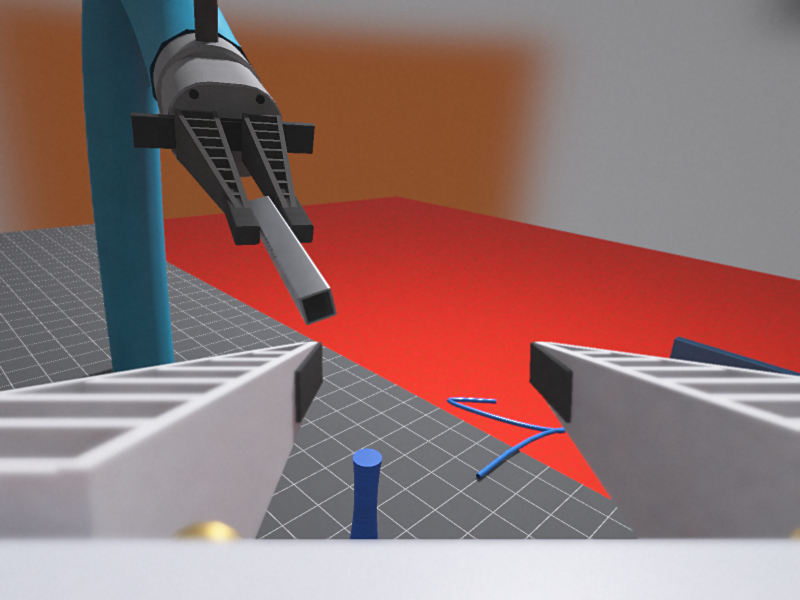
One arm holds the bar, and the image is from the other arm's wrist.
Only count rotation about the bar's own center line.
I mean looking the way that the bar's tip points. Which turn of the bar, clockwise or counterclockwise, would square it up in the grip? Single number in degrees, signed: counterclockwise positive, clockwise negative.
16

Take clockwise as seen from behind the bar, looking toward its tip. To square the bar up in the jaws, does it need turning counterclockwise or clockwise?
Counterclockwise
